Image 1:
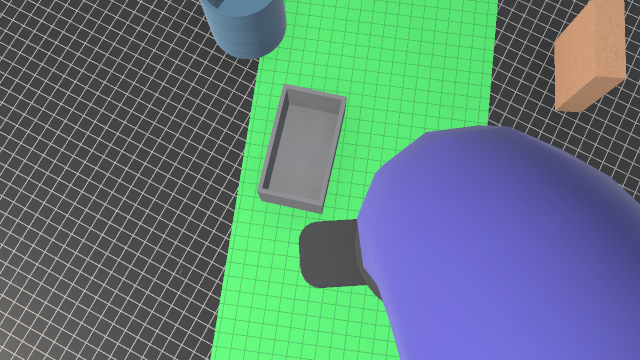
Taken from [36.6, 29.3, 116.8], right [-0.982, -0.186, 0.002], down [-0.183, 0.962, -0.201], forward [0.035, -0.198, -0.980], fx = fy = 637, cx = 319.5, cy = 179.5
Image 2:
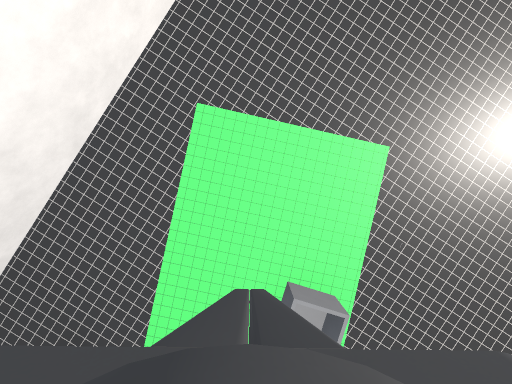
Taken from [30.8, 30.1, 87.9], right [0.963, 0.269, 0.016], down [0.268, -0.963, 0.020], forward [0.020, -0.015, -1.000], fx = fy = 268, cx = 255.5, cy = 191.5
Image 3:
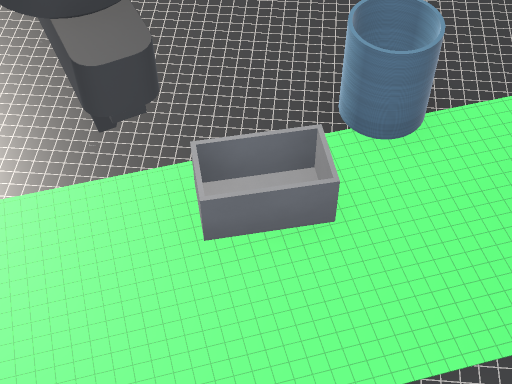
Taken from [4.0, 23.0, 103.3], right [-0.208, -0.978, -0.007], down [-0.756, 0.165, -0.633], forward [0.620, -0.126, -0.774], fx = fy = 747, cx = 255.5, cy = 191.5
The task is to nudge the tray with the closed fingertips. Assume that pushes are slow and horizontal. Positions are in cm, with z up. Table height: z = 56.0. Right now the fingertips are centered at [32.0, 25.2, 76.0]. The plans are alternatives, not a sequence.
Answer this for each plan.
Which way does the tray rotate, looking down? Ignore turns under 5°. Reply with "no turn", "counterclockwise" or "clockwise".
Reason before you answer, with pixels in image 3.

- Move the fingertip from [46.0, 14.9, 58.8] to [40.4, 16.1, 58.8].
Center of mass: [263, 185]
Path: [250, 131] to [249, 185]
Looking along the push, its line passes 1.1 cm right of the center of mass.
Pushing on the right turns it counterclockwise.
Answer: counterclockwise

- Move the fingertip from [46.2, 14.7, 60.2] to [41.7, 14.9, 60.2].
Center of mass: [263, 185]
Path: [251, 117] to [262, 158]
Looking along the push, its line passes 0.1 cm left of the center of mass.
That leaves almost no lever to turn it.
Answer: no turn

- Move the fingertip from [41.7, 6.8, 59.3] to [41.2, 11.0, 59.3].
Center of mass: [263, 185]
Path: [360, 149] to [310, 162]
The line of the push goes through the center of mass.
That leaves almost no lever to turn it.
Answer: no turn
